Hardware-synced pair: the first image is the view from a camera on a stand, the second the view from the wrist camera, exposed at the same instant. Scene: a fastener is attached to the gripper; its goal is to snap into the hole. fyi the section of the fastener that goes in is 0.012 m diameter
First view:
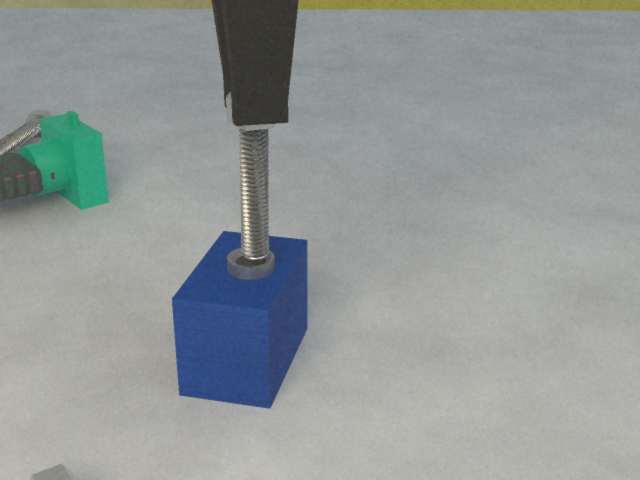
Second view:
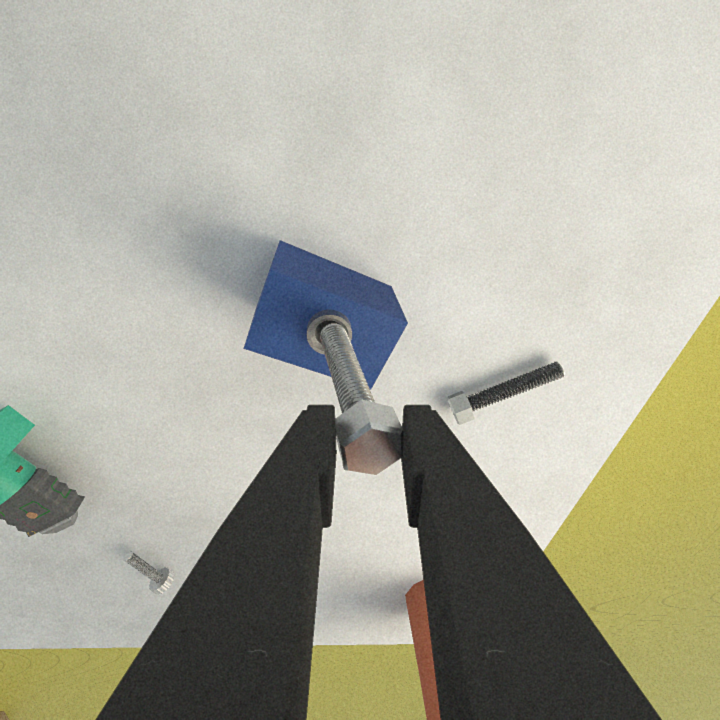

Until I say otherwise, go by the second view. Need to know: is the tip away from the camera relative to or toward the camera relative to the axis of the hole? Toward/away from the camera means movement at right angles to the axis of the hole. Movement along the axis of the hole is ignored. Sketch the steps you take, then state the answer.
The second view: tip at (333, 334), hole at (329, 335)
The first view: tip at (255, 252), hole at (250, 257)
Let g be the gap along the axis, d the offset away from the second view's camera, and s the offset to the right in the second view
s ≈ 1.6 mm
In the second view it looks -0.2 mm out along the axis: 0.47 g + 0.88 d - 0.01 s = -0.2
In the first view it looks 1.8 mm out along the axis: 0.89 g - 0.06 d - 0.45 s = 1.8
Solving: g = 2.7 mm, d = -1.7 mm
=> Toward
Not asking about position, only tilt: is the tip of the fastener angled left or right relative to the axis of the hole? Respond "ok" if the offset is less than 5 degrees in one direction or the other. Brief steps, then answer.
Tip at (333, 334)
50 mm back along its center line: (356, 401)
If it were straight, that would be at (338, 403)
The difference has a component of 18.0 px right
At about 2.94 px/mm, that's 18.0 / 2.94 = 6.1 mm
Its tail end leans asin(6.1 / 50) = 7° that way, so its tip points left
=> Left
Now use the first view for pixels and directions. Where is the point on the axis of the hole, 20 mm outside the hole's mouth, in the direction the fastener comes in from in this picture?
(249, 215)
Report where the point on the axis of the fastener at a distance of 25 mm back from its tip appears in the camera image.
(254, 203)
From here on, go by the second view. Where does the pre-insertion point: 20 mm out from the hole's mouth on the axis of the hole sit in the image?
(330, 358)
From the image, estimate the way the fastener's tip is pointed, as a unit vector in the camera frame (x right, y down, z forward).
[-0.22, -0.51, 0.83]
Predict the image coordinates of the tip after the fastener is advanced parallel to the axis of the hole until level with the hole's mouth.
(332, 332)
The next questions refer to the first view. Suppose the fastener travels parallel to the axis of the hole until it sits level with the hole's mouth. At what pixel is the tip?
(255, 258)
